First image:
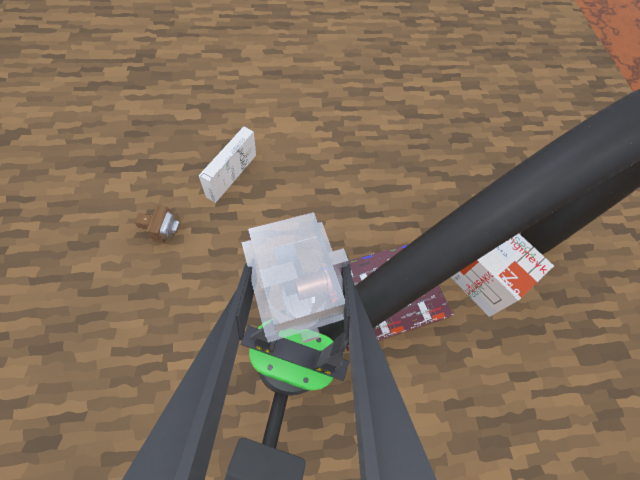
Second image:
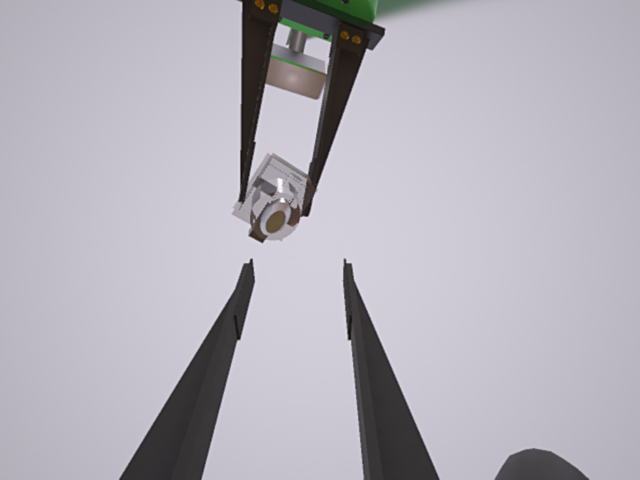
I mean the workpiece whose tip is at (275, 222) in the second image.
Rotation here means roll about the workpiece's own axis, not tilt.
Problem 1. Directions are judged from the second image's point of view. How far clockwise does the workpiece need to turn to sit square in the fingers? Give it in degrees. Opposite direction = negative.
-18

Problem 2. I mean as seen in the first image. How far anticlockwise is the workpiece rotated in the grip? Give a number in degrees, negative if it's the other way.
18

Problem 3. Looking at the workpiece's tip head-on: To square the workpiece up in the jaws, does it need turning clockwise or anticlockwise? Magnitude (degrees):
Anticlockwise, 18°
